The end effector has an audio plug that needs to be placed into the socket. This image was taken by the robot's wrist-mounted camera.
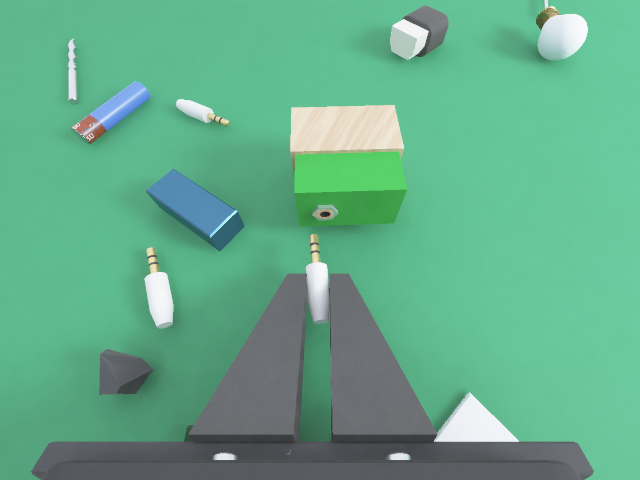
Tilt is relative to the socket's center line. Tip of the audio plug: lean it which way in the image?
Right

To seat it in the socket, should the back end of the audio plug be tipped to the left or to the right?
left

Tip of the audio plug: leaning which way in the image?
Left

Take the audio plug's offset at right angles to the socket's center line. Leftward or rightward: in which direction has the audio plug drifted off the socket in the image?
Leftward

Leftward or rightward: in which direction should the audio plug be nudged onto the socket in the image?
Rightward

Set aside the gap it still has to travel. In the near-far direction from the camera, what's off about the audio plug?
It's too far from the camera.

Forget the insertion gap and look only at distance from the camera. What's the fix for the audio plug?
Move it toward the camera.

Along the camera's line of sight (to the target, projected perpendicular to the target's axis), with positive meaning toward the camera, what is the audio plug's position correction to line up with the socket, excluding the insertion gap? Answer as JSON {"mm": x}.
{"mm": 7.6}
